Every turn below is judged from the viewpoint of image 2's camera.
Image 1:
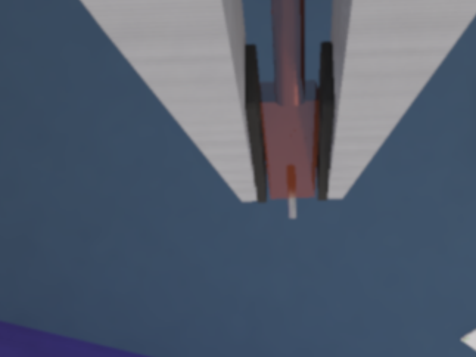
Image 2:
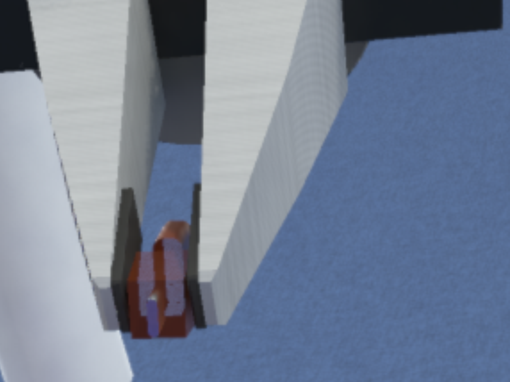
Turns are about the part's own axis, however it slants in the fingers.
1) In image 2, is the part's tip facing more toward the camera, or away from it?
Toward
